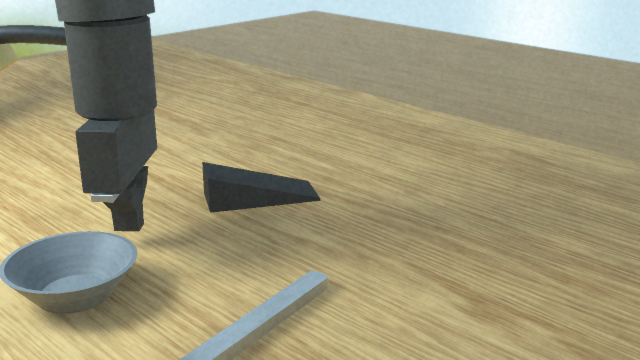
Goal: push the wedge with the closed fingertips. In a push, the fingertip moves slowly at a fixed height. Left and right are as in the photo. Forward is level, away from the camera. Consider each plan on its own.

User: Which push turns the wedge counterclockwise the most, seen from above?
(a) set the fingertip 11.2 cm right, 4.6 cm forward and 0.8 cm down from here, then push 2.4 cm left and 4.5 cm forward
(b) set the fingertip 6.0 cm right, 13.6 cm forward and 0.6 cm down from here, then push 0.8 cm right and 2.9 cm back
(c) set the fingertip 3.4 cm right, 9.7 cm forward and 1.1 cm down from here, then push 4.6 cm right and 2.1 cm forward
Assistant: (b)

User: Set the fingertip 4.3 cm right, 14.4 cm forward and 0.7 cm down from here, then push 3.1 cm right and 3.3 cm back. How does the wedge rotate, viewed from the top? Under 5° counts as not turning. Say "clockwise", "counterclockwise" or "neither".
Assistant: counterclockwise

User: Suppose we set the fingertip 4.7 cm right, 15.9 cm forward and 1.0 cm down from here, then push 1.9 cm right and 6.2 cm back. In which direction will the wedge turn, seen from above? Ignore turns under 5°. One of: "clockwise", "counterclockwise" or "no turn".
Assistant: counterclockwise

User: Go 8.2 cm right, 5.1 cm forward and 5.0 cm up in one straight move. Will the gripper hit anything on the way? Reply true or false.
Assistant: false

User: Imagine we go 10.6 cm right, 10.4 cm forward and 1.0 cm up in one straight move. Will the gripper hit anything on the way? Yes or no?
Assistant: Yes
